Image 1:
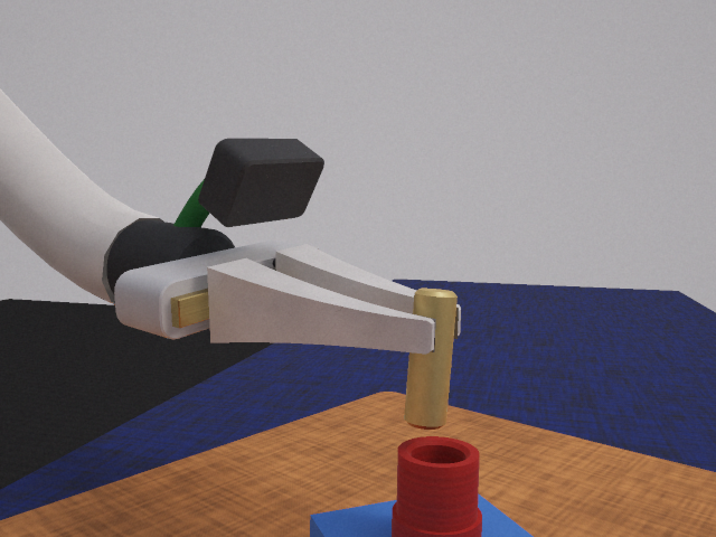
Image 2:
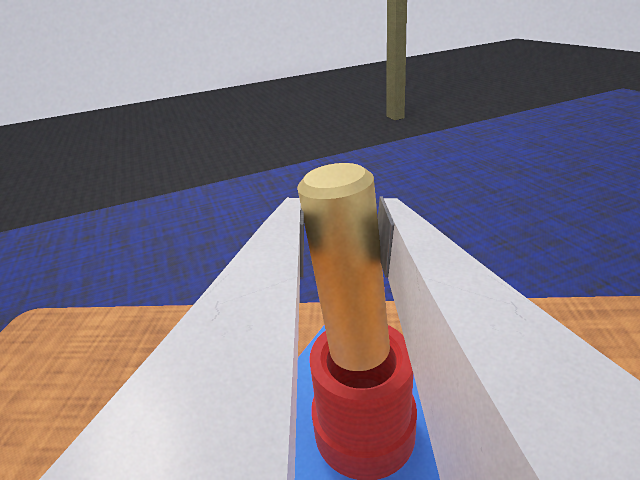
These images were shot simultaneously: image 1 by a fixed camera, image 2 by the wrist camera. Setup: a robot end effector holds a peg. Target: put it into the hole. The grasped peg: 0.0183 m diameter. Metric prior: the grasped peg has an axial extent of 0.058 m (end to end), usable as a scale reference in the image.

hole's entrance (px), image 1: (438, 450)
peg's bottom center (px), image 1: (424, 424)
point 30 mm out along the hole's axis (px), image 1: (440, 382)
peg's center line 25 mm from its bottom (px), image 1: (429, 367)
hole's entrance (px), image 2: (361, 355)
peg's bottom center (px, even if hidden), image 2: (360, 351)
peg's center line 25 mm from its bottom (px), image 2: (350, 287)
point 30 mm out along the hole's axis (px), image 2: (357, 285)
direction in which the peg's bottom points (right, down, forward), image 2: [0.15, 0.85, 0.50]
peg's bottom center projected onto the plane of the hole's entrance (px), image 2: (361, 373)
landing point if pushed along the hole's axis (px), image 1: (424, 446)
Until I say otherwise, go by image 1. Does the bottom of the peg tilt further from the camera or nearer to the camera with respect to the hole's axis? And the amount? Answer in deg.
3° nearer
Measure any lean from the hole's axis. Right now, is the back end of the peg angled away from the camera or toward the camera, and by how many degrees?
Away from the camera, 3 degrees
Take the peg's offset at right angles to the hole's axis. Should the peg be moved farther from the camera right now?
No
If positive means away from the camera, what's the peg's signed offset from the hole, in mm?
+4.2 mm
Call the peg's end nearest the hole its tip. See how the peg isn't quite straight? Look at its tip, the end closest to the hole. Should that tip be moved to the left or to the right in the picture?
Right
